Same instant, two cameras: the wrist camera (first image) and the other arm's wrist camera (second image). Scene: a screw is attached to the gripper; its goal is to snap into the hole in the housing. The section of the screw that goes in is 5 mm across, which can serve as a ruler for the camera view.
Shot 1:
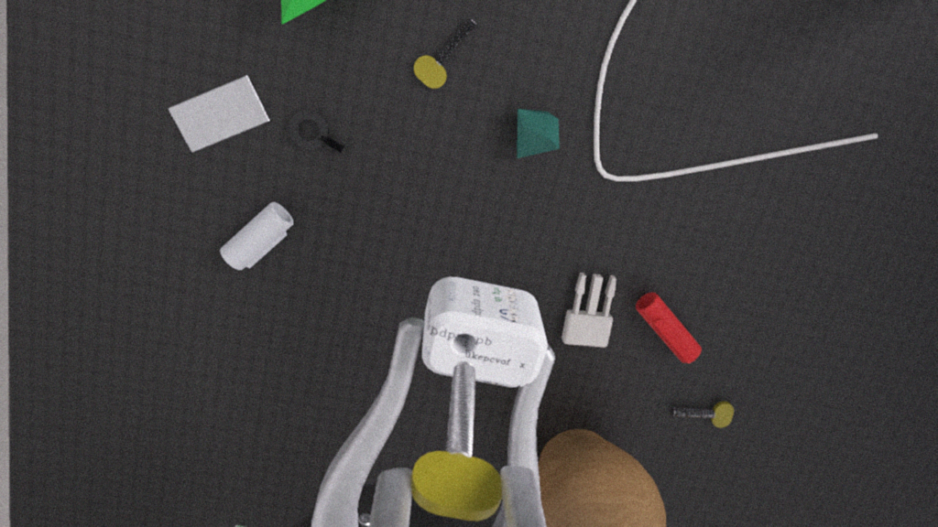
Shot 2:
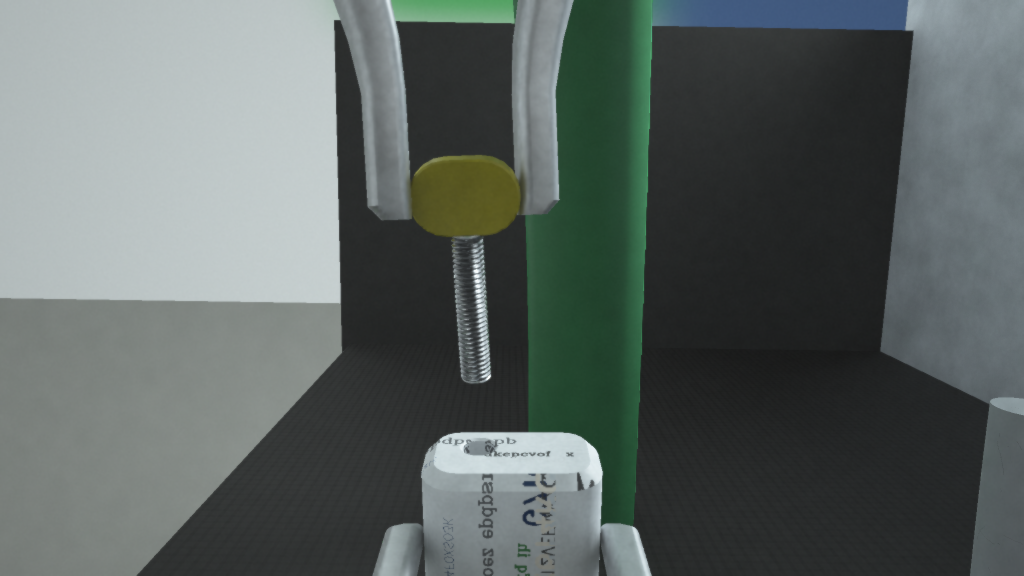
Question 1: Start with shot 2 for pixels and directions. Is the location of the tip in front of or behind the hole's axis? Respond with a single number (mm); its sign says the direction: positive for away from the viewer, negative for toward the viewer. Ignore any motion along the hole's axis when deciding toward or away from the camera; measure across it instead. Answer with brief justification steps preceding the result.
Shot 2: tip at [476, 376], hole at [479, 446]
Shot 1: tip at [464, 369], hole at [464, 344]
Let g be the gap along the axis, d the offset away from shot 2's camera, and s the offset to the right in shot 2
s ≈ -0.3 mm
In shot 2 it looks 11.2 mm out along the axis: 0.89 g + 0.46 d = 11.2
In shot 1 it looks 5.4 mm out along the axis: 0.54 g - 0.83 d + 0.17 s = 5.4
Solving: g = 12.0 mm, d = 1.2 mm
=> +1.2
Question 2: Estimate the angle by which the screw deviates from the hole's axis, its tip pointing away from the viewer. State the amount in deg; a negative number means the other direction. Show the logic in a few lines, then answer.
If it were straight, the screw would be seen about 68° from end-on
It's seen about 60° from end-on
Its back end leans 68 - 60 = 8° toward the viewer, so its tip points away from the viewer
=> +8
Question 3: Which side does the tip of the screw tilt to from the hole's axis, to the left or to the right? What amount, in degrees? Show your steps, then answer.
Tip at [476, 376]
30 mm back along its center line: [464, 200]
If it were straight, that would be at [473, 194]
The difference has a component of 8.5 px to the left
At about 6.64 px/mm, that's 8.5 / 6.64 = 1.3 mm
Its back end leans asin(1.3 / 30) = 2° that way, so its tip points to the right
=> right, 2°
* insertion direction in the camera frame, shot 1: [-0.03, -0.43, 0.90]
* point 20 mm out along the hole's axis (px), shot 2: [477, 332]
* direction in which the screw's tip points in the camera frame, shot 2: [0.04, 0.92, 0.39]
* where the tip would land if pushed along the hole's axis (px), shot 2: [477, 443]
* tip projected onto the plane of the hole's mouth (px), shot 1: [463, 339]
